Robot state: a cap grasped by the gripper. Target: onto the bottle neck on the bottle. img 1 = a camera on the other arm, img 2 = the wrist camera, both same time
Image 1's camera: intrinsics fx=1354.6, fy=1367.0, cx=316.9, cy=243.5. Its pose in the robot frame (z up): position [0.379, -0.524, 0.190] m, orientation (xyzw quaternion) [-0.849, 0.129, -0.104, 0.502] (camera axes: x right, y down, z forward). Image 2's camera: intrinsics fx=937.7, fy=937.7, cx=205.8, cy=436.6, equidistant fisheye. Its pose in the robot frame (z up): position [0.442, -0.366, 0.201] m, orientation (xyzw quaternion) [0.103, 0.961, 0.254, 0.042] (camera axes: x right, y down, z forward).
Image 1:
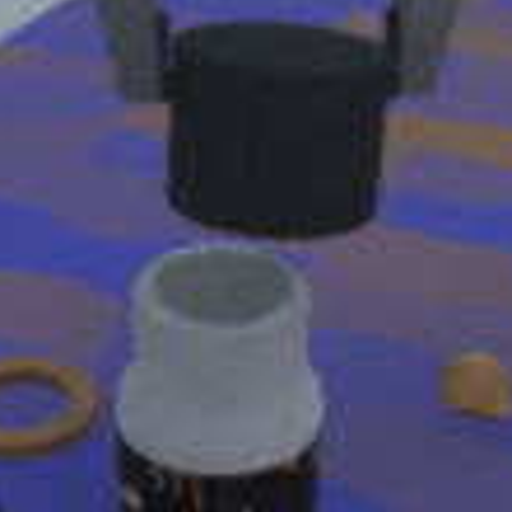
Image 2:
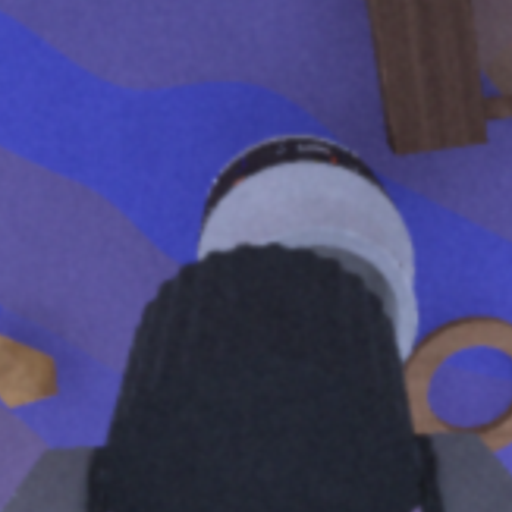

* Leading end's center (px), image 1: (272, 201)
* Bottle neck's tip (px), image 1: (221, 284)
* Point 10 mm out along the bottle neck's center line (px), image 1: (222, 239)
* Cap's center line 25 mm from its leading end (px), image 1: (281, 71)
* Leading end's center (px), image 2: (265, 363)
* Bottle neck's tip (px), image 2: (317, 325)
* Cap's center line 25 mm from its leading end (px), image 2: (261, 468)
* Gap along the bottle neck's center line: 19 mm
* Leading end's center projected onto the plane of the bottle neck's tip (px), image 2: (262, 316)
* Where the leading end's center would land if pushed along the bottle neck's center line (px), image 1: (269, 287)
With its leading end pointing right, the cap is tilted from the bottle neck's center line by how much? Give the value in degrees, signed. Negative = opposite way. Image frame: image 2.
4
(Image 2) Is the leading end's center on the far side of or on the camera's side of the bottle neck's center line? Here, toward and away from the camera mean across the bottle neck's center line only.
Camera's side
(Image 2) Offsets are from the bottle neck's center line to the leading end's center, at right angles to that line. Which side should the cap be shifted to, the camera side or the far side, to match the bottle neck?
The far side, 3 mm.
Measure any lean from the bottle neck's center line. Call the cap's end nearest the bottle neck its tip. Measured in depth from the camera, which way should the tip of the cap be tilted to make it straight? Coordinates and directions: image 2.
Away from the camera
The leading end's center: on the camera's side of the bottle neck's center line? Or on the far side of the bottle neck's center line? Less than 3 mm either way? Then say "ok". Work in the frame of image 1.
ok
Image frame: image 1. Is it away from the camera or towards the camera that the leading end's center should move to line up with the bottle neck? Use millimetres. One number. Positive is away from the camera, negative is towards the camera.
1
